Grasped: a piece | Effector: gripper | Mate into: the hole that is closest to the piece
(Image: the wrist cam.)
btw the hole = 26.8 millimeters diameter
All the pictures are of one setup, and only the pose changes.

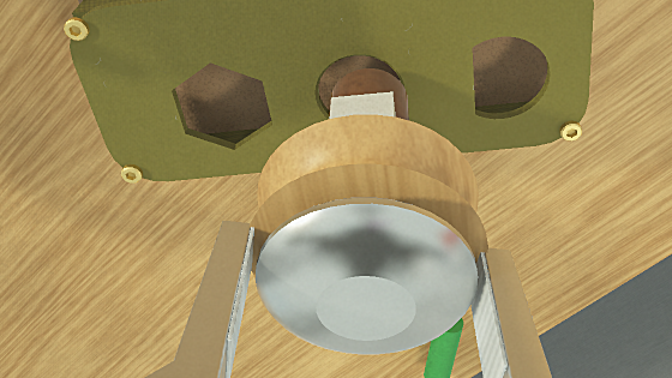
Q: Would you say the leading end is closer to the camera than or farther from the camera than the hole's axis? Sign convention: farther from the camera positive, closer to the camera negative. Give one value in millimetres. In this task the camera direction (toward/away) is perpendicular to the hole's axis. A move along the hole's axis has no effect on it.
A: -1.6
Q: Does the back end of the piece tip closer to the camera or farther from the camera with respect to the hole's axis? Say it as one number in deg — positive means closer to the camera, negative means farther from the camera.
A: -3
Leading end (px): (369, 98)
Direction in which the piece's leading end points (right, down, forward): [0.02, -0.54, 0.84]

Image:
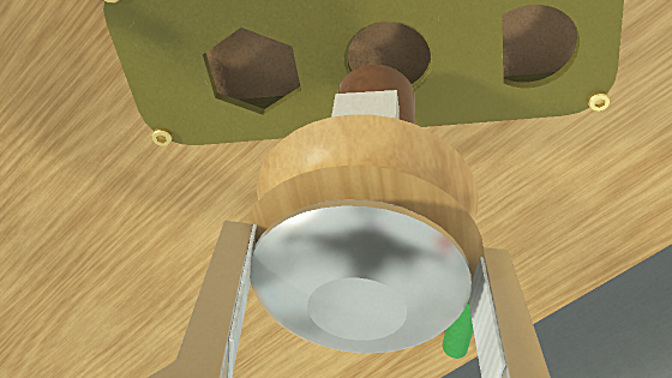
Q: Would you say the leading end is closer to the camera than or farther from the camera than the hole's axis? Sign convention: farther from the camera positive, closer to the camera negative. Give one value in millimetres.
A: 5.0
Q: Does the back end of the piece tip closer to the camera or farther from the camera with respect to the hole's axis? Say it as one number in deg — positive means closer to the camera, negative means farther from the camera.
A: -2
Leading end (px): (376, 94)
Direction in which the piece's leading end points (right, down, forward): [0.07, -0.56, 0.82]

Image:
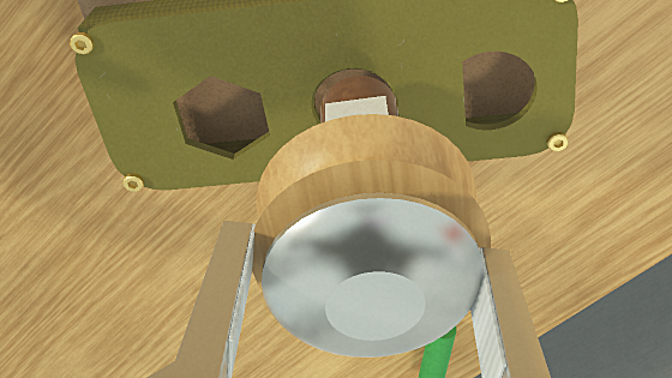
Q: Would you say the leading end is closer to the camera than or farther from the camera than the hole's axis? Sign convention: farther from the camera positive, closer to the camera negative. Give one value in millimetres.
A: -6.3
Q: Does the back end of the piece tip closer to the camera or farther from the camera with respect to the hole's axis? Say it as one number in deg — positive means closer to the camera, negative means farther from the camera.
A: -1
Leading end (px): (359, 106)
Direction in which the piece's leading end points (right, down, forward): [-0.05, -0.50, 0.86]

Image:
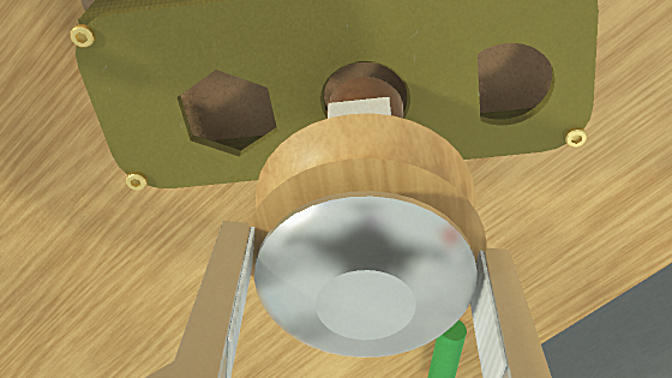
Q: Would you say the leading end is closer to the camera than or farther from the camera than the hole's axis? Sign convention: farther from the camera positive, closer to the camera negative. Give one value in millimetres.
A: 0.0
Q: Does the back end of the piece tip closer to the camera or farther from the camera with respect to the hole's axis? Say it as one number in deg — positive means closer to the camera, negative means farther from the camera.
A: 0
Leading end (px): (365, 107)
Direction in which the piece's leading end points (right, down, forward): [0.00, -0.49, 0.87]

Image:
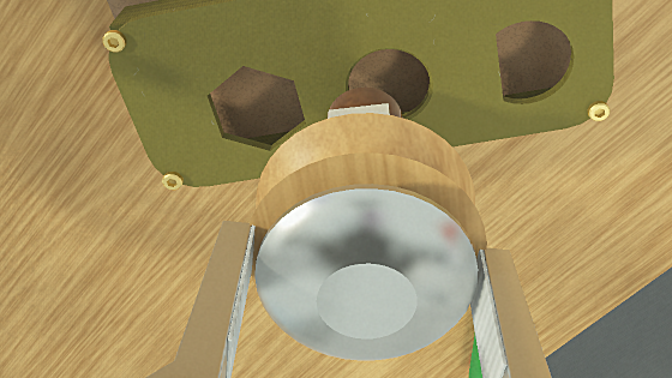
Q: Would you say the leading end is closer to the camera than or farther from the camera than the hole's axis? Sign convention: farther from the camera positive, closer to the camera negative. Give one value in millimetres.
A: 4.8
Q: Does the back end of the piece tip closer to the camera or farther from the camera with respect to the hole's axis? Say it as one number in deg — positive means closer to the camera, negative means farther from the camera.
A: 2
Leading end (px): (364, 118)
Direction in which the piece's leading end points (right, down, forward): [-0.01, -0.44, 0.90]

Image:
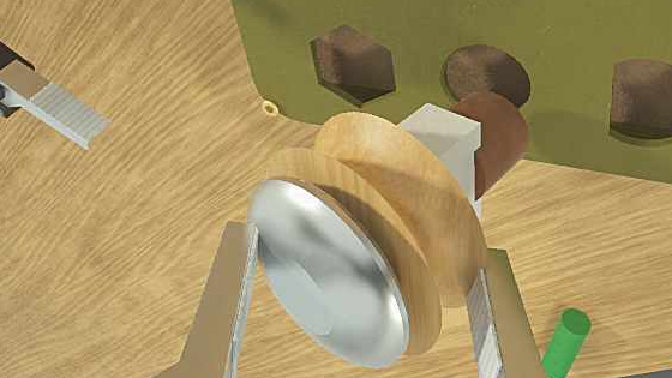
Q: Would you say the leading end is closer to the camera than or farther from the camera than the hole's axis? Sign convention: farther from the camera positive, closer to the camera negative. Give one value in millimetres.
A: 1.8
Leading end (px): (494, 126)
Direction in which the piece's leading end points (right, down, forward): [0.67, -0.42, 0.61]
